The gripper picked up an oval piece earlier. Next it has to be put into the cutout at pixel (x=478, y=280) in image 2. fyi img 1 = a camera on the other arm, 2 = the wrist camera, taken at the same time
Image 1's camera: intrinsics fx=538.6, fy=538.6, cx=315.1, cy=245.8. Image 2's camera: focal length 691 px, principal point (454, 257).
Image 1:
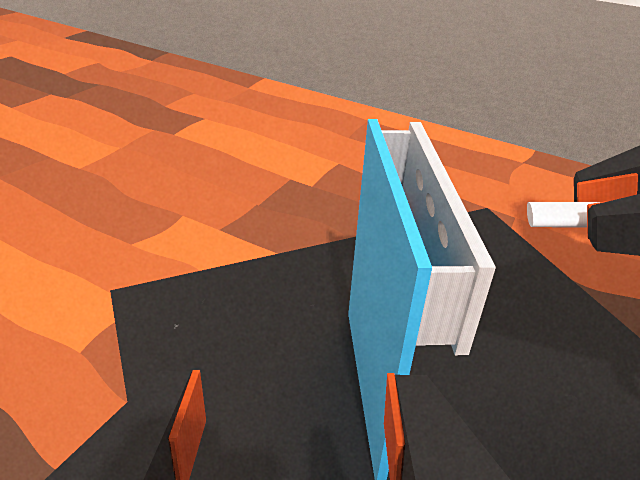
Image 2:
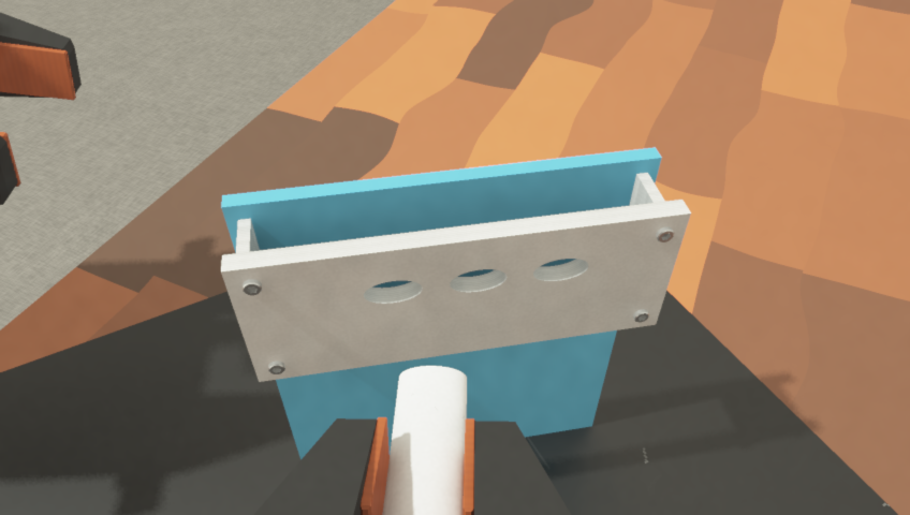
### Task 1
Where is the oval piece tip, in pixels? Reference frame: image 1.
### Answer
(530, 214)

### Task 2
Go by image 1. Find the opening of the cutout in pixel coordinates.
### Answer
(442, 204)

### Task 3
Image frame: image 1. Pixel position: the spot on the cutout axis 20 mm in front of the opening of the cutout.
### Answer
(489, 204)

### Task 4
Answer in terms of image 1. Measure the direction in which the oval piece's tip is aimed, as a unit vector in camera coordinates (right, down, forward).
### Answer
[-0.99, -0.01, 0.16]

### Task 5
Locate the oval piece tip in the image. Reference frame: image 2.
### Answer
(433, 378)

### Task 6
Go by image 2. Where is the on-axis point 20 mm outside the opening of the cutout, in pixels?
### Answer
(496, 346)

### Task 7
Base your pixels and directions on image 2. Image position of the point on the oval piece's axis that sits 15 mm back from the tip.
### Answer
(428, 439)

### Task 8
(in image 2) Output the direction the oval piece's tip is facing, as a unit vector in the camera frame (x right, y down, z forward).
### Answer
[0.03, -0.61, 0.79]

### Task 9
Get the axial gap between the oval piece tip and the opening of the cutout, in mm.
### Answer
29.7

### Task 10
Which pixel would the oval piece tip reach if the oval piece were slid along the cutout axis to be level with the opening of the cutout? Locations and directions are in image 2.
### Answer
(413, 273)

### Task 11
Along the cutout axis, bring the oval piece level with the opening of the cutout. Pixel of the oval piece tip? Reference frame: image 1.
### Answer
(455, 214)

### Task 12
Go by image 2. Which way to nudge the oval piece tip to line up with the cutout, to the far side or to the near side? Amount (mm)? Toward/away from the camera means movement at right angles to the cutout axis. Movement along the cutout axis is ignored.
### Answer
7.7 mm to the far side

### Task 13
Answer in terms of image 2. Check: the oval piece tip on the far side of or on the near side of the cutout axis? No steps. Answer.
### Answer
Near side

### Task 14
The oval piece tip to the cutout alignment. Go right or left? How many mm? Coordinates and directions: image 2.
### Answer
14.6 mm right

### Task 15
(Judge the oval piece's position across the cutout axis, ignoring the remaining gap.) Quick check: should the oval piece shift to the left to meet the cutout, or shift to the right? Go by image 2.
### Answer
It should shift to the right.

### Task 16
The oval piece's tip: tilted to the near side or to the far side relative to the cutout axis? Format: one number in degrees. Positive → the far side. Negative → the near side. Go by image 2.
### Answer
9

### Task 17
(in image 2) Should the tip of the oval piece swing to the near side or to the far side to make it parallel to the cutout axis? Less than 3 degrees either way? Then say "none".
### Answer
Near side

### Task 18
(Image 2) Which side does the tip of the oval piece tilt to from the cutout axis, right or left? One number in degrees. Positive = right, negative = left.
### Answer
11

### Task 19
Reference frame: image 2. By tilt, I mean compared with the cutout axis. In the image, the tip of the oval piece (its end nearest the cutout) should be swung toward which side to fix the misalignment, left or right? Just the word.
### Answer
left

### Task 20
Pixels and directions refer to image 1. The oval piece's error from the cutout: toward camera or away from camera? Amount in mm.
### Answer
Toward camera, 15.9 mm.

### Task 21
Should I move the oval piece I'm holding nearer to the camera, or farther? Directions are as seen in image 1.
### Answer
I should move it farther.
